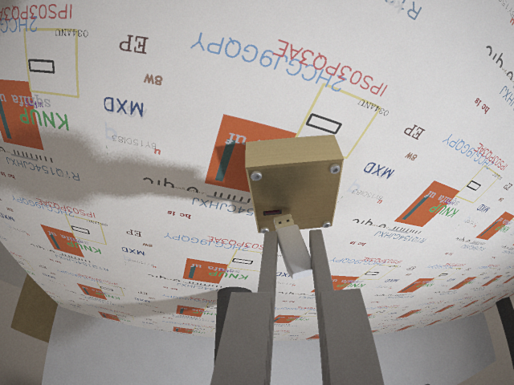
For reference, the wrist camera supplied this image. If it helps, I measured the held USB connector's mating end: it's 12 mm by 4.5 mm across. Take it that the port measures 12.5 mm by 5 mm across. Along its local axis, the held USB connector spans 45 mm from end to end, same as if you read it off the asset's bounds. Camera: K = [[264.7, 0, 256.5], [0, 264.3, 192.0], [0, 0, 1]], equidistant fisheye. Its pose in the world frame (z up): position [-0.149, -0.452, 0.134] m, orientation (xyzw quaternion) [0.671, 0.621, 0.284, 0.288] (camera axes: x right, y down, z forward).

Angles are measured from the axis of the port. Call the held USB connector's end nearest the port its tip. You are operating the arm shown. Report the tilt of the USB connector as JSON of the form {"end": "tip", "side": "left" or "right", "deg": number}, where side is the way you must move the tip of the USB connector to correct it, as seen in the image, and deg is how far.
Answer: {"end": "tip", "side": "right", "deg": 11}
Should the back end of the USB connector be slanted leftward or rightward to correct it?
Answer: It should be slanted leftward.
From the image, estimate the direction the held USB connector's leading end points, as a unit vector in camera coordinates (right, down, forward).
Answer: [-0.20, -0.66, 0.72]
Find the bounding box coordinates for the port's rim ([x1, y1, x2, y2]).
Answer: [262, 209, 281, 215]
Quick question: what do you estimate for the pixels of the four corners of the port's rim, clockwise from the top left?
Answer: [262, 211], [281, 209], [281, 214], [263, 215]
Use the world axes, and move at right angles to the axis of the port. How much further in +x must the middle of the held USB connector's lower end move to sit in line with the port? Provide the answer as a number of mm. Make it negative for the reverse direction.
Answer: -1
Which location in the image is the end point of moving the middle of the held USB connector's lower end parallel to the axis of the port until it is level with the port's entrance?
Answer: [281, 213]
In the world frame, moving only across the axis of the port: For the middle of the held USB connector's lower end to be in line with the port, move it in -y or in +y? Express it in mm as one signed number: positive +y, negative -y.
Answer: -6
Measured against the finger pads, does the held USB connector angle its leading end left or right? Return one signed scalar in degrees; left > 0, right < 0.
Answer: 15
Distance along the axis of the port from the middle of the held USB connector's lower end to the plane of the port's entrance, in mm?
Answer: 4 mm
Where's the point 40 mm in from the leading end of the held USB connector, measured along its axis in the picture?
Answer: [299, 267]
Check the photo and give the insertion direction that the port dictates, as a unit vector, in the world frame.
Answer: [0.00, 0.00, -1.00]
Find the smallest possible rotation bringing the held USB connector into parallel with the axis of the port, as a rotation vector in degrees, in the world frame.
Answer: [11, 4, 0]
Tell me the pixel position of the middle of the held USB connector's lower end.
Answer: [281, 217]
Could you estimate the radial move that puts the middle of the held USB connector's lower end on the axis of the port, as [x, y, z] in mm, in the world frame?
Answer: [-1.4, -6.1, 0.0]
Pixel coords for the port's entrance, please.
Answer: [272, 212]
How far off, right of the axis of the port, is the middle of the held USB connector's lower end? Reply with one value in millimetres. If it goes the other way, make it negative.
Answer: 6
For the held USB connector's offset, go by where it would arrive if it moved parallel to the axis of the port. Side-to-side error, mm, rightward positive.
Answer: 6 mm
